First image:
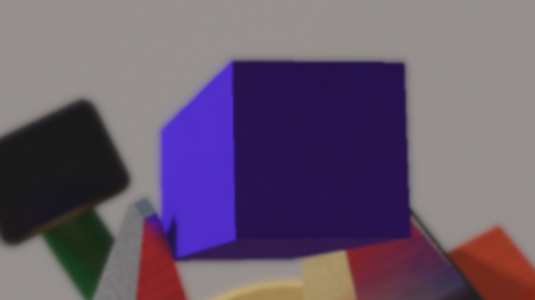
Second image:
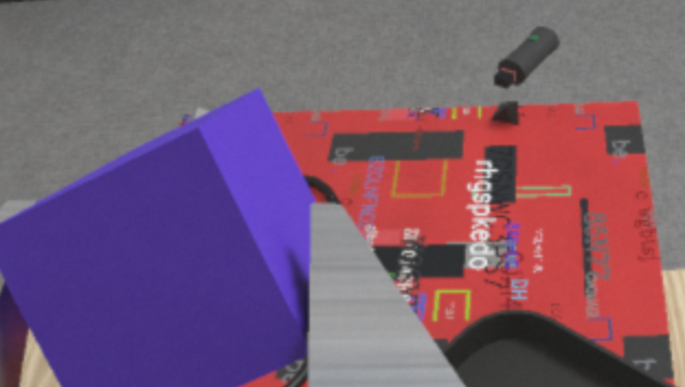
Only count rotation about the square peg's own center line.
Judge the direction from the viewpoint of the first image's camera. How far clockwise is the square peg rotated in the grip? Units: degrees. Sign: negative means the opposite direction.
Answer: 26

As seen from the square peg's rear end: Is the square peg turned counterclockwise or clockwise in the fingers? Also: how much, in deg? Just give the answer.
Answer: Counterclockwise, 26°
